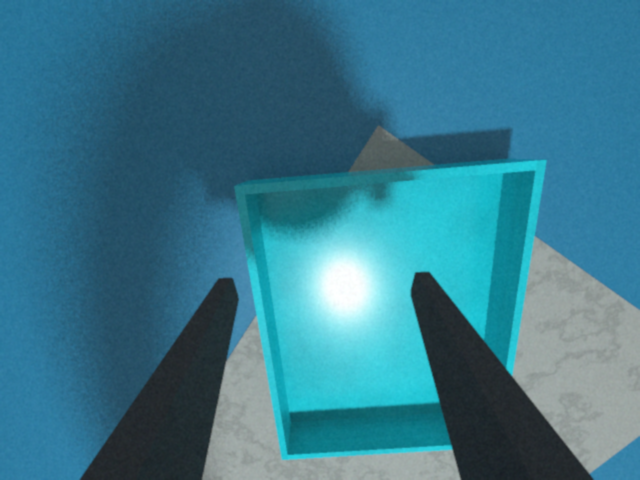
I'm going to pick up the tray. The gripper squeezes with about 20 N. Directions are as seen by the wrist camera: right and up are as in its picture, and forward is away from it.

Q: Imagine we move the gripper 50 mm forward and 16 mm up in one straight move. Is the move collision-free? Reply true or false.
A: false

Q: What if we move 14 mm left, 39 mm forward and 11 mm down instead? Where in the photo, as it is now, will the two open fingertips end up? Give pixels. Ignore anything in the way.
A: (231, 295) and (358, 291)

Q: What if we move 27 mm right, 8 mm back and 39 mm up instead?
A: (308, 177) and (501, 171)
